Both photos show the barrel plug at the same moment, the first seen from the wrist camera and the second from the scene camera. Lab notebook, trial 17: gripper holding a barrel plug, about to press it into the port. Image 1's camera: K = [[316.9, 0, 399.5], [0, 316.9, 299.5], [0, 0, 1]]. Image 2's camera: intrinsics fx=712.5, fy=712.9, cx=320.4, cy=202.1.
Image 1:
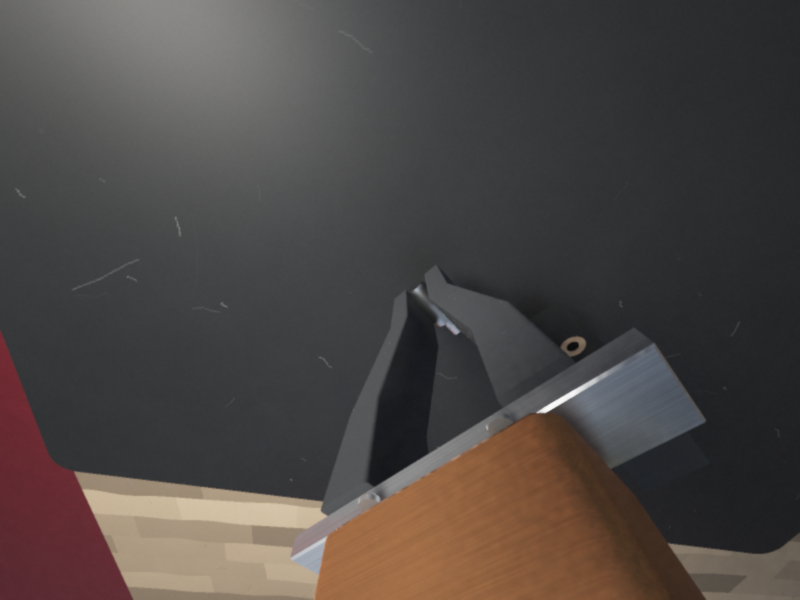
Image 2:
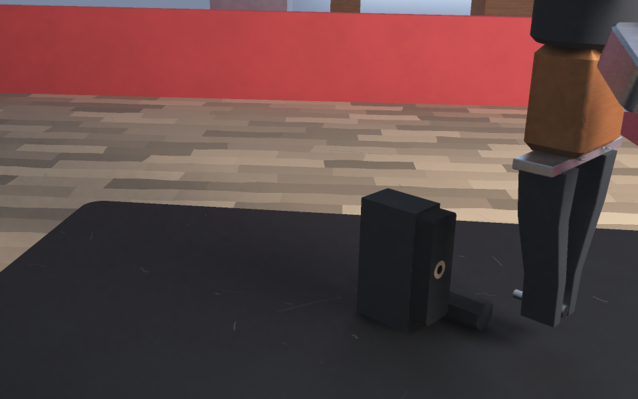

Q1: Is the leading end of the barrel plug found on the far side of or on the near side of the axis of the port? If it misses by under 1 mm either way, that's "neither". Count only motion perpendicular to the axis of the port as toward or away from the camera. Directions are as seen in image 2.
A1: far side
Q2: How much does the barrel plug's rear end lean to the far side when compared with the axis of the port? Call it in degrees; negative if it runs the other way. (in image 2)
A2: 0
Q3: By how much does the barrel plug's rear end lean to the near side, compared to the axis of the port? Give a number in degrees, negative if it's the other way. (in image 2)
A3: 0
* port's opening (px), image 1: (572, 346)
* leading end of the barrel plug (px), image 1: (458, 331)
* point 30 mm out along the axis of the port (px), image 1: (538, 303)
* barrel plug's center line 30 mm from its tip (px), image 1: (421, 292)
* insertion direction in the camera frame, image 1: [0.67, 0.67, 0.31]
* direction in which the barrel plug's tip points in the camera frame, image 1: [0.67, 0.67, 0.31]
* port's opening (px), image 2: (439, 269)
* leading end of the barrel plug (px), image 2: (513, 293)
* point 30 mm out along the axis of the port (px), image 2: (482, 285)
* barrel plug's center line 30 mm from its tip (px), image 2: (558, 309)
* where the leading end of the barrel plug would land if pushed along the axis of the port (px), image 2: (470, 277)
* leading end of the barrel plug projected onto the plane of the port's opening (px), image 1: (493, 367)
